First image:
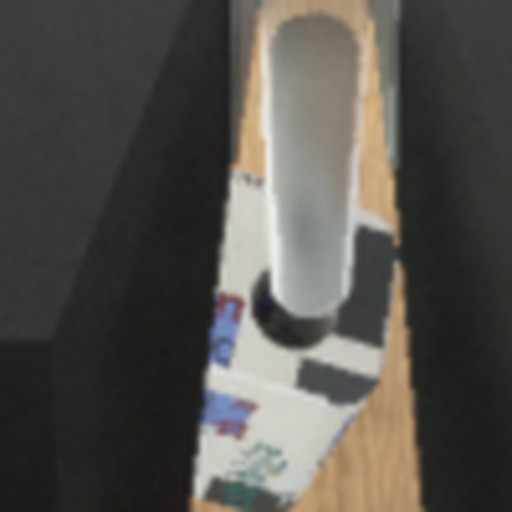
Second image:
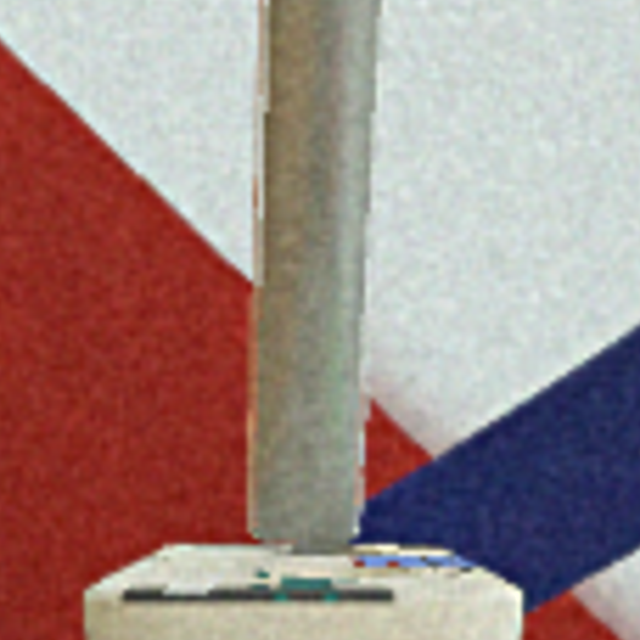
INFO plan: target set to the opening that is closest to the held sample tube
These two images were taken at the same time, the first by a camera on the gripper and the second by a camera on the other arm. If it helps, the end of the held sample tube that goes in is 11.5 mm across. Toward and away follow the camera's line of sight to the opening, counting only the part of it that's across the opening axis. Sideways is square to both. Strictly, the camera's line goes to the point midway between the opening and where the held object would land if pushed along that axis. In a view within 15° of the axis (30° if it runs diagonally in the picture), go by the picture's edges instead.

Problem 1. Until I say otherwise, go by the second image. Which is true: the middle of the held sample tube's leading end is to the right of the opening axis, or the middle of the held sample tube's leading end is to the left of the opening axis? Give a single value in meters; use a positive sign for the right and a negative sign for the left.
-0.0033
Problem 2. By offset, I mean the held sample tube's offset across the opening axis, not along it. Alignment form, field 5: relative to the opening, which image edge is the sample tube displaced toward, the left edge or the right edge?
Left edge
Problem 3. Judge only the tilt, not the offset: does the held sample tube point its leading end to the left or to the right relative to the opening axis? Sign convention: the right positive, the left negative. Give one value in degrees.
-2
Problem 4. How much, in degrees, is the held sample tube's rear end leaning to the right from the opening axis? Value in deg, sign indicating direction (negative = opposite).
2
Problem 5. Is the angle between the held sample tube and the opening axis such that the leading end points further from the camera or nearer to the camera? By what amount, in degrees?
11° further
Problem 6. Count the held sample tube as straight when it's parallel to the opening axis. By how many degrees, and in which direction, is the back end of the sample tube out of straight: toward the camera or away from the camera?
11°, toward the camera
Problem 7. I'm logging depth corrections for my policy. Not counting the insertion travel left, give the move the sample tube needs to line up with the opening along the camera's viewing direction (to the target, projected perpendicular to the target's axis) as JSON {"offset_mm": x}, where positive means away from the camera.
{"offset_mm": -1.4}
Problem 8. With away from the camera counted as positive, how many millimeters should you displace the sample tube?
-1.4 mm
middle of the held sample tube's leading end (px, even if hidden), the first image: (310, 281)
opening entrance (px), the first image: (294, 304)
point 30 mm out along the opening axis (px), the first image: (342, 204)
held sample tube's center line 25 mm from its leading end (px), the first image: (312, 195)
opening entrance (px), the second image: (335, 551)
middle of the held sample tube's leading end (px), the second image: (302, 535)
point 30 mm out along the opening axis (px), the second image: (336, 235)
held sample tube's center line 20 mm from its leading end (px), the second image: (311, 329)
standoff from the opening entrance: 0.0016 m
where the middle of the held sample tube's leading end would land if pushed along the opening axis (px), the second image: (302, 550)
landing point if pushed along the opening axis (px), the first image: (308, 285)
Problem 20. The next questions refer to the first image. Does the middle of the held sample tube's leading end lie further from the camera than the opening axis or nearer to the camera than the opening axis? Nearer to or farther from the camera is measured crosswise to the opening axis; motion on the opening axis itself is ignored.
further
